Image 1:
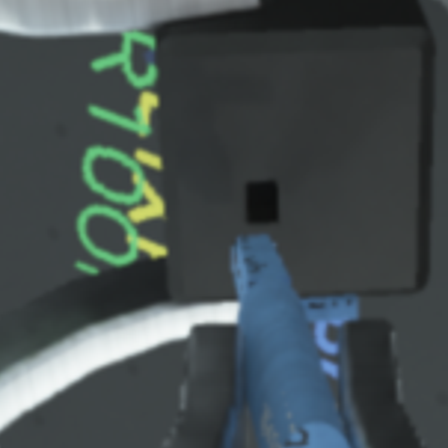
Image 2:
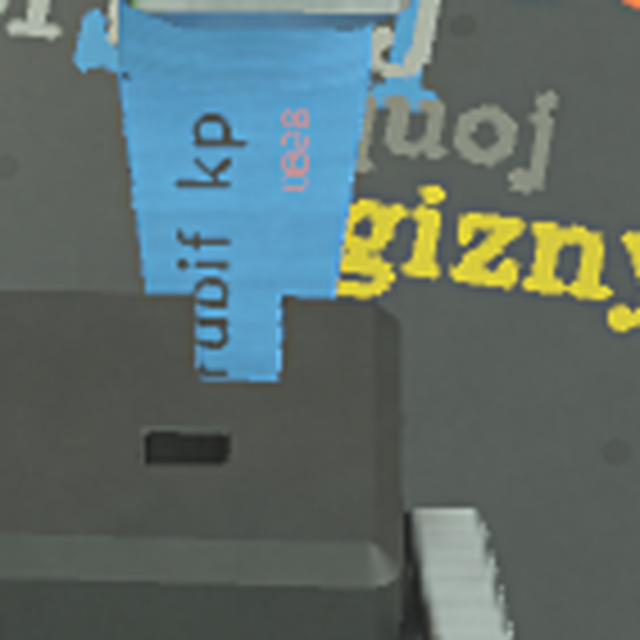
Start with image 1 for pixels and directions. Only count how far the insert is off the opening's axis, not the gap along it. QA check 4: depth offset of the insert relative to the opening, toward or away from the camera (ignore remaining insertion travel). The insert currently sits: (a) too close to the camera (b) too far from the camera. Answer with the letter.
b

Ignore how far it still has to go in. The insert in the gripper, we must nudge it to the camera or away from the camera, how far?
To the camera, 3 mm.

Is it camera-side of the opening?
No.

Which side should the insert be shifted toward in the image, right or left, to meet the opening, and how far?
Right, 2 mm

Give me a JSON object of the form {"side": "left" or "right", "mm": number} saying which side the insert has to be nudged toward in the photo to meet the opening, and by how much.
{"side": "right", "mm": 2}

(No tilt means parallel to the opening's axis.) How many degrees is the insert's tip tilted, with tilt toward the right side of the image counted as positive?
-5°

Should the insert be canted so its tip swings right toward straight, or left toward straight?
Right

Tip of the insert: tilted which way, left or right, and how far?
5° to the left
